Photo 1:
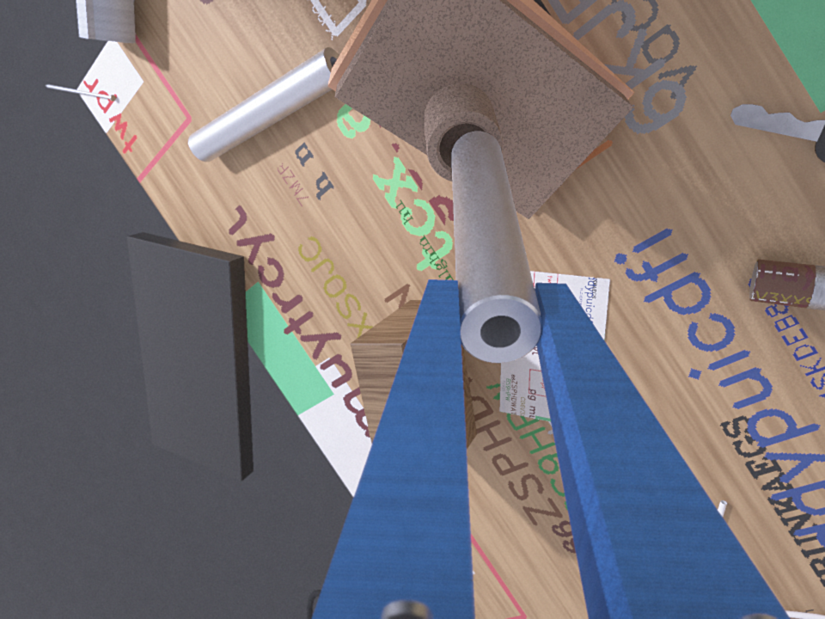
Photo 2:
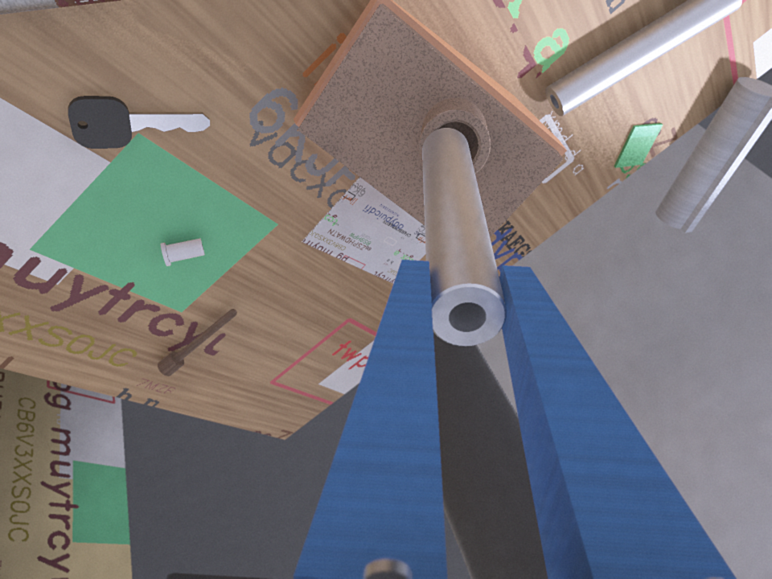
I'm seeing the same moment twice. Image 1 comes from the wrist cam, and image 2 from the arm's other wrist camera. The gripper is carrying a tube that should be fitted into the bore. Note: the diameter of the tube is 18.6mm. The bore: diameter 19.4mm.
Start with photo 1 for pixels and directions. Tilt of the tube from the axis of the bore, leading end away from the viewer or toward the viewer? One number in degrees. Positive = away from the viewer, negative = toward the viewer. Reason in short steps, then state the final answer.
Leading end at (476, 155)
50 mm back along its center line: (484, 214)
If it were straight, that would be at (493, 230)
The difference has a component of 16.8 px toward the viewer
At about 2.75 px/mm, that's 16.8 / 2.75 = 6.1 mm
Its tail end leans asin(6.1 / 50) = 7° that way, so its leading end points away from the viewer
=> 7
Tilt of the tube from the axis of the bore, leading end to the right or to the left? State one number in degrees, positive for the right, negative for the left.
2
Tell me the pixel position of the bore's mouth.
(465, 149)
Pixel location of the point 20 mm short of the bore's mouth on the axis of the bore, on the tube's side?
(470, 174)
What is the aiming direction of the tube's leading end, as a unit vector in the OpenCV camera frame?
[0.03, -0.56, 0.82]
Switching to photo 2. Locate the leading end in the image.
(445, 150)
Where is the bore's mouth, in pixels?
(454, 146)
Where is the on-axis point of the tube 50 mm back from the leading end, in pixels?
(452, 206)
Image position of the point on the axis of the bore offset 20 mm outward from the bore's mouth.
(454, 159)
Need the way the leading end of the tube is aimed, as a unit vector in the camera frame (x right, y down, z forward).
[0.03, -0.56, 0.82]
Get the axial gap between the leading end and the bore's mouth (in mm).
6.3 mm
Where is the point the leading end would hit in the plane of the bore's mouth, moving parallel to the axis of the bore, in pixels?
(445, 146)
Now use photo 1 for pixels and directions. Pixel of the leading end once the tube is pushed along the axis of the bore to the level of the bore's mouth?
(474, 148)
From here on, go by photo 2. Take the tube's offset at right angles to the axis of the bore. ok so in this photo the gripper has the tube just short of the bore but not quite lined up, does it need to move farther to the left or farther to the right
farther to the right
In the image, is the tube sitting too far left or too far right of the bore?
Left
